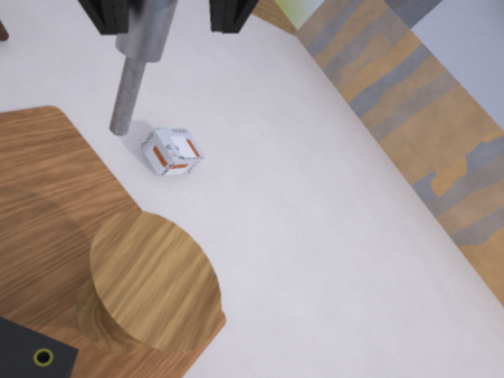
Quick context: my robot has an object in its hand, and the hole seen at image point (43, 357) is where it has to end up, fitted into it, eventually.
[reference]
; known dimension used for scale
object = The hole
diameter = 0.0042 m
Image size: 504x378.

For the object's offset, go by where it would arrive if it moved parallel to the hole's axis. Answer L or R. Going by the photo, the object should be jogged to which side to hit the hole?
L
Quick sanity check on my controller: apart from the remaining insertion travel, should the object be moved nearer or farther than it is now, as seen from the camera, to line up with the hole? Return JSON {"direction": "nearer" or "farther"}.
{"direction": "nearer"}
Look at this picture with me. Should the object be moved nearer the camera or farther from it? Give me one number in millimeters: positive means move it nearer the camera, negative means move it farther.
+10 mm
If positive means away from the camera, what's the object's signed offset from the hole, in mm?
+10 mm
